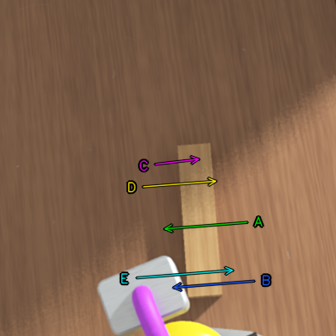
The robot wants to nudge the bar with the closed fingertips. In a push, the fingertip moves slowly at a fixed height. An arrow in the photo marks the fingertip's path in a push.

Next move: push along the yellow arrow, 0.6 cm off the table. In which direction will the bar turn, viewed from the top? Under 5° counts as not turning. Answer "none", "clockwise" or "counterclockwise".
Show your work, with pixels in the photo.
The push goes from [143, 186] to [215, 181].
In the photo, it goes mostly right.
The center of mass is at [199, 220].
The push's line passes above the center of mass.
Pushing right, above the center of mass, turns it clockwise.
Answer: clockwise
